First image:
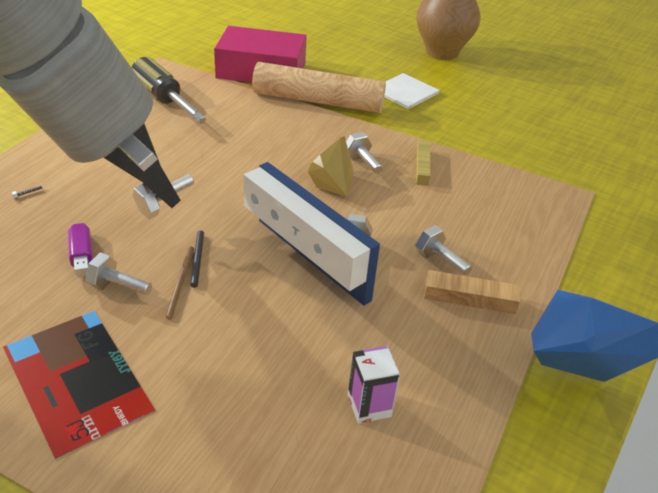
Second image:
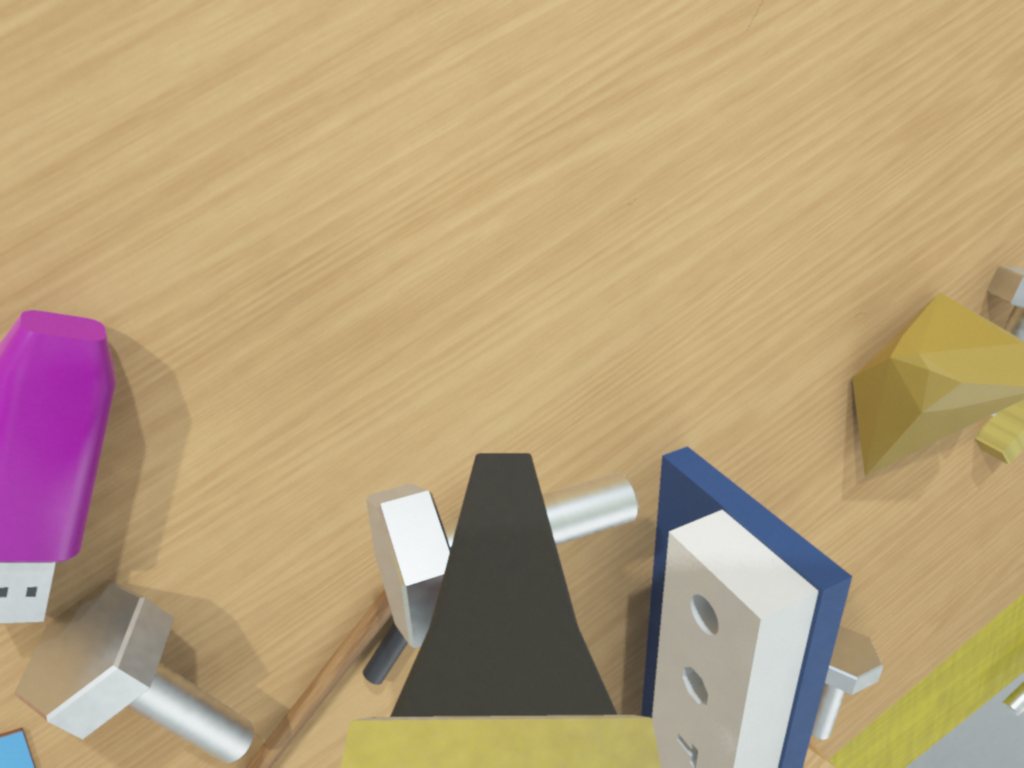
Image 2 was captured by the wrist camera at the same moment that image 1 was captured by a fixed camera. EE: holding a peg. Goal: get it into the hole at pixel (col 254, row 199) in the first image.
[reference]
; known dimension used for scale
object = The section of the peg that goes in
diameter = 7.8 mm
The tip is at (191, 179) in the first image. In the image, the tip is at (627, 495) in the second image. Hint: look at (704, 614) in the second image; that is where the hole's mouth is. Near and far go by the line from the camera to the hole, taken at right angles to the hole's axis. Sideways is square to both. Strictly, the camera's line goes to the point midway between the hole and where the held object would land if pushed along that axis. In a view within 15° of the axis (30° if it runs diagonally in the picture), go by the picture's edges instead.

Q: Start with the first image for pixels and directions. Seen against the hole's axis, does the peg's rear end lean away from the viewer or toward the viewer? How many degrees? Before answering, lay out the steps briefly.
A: If it were straight, the peg would be seen about 65° from end-on
It's seen about 68° from end-on
Its rear end leans 68 - 65 = 3° away from the viewer, so its tip points toward the viewer
Final answer: away, 3°
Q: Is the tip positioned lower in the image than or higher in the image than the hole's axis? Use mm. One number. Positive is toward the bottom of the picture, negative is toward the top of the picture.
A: -28.9
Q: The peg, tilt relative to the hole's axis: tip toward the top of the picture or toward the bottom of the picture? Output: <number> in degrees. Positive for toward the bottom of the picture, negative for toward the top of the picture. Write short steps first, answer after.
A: Tip at (191, 179)
30 mm back along its center line: (152, 198)
If it were straight, that would be at (152, 195)
The difference has a component of 2.7 px toward the bottom of the picture
At about 1.56 px/mm, that's 2.7 / 1.56 = 1.7 mm
Its rear end leans asin(1.7 / 30) = 3° that way, so its tip points toward the top of the picture
Final answer: -3
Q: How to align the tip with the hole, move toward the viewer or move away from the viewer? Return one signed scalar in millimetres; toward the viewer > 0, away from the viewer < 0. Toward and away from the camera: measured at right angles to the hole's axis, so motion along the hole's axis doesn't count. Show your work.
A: The first image: tip at (191, 179), hole at (254, 199)
The second image: tip at (627, 495), hole at (704, 614)
Let g be the gap along the axis, d the offset away from the first image's camera, and s the offset downward in the first image
s ≈ -28.9 mm
In the first image it looks 32.7 mm out along the axis: 0.88 g + 0.48 d + 0.02 s = 32.7
In the second image it looks -20.5 mm across the axis (down is positive): -0.97 d - 0.24 s = -20.5
Solving: g = 22.4 mm, d = 28.3 mm
Final answer: 28.3
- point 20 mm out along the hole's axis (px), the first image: (229, 210)
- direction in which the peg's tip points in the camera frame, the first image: [0.76, -0.46, 0.47]
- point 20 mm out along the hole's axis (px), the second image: (619, 654)
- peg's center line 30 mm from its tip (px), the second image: (444, 551)
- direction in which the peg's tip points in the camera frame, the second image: [0.92, -0.22, 0.32]
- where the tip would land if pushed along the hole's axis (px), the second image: (737, 454)
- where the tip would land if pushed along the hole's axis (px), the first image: (218, 167)
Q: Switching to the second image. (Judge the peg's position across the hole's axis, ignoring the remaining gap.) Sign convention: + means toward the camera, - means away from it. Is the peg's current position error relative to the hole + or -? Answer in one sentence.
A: The error is +.
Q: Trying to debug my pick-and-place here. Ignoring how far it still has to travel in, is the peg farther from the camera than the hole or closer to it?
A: Closer
